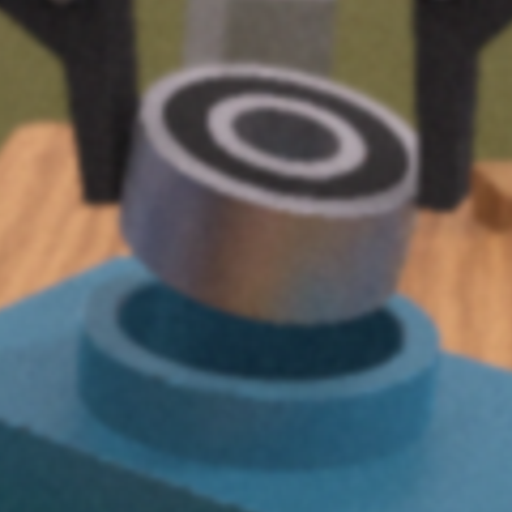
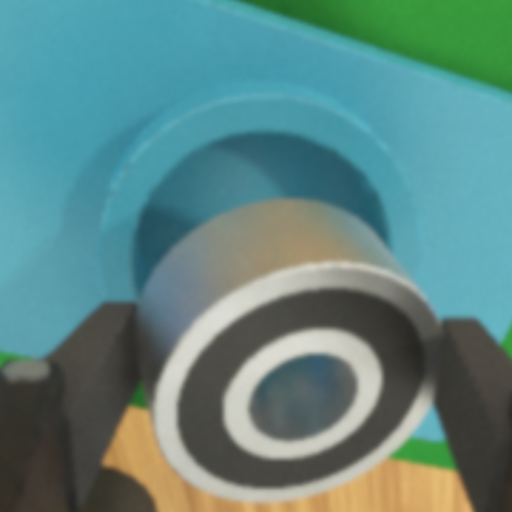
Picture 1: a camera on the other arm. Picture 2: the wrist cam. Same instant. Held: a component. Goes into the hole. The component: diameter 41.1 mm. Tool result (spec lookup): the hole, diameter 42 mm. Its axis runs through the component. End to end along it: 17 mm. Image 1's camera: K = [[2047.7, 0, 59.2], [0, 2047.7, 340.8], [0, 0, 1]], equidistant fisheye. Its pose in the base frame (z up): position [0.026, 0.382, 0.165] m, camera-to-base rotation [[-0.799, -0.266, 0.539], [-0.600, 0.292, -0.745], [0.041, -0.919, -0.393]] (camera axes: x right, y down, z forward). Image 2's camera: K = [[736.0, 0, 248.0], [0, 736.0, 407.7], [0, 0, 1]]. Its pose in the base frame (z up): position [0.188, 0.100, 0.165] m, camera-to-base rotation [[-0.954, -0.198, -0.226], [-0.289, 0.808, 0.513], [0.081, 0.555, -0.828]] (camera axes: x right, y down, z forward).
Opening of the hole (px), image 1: (261, 320)
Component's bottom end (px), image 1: (260, 241)
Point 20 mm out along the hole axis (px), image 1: (272, 190)
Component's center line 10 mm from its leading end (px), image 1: (275, 180)
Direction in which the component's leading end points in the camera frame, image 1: [-0.16, 0.82, 0.55]
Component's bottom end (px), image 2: (269, 326)
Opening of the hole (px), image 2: (261, 267)
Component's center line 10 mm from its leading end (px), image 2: (288, 366)
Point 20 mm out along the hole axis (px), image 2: (275, 323)
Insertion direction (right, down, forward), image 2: [-0.08, -0.55, 0.83]
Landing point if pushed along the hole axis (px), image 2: (260, 288)
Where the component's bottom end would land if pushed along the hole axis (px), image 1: (253, 329)
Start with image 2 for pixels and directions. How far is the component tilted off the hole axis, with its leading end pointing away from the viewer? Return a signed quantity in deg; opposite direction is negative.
-10
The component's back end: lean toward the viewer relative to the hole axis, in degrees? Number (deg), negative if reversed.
-10
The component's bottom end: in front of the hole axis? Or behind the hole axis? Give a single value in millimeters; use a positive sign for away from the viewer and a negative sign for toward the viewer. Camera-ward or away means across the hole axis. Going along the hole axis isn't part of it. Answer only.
3.7
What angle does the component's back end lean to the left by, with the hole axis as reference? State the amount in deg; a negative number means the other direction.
-8
